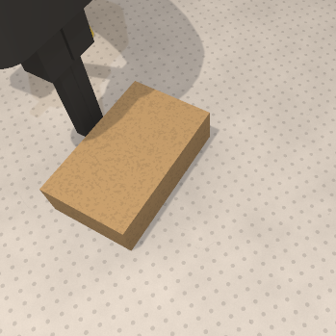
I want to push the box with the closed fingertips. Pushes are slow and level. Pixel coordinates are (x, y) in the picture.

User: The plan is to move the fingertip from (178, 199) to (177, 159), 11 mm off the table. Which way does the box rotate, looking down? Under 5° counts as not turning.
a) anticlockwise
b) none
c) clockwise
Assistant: a
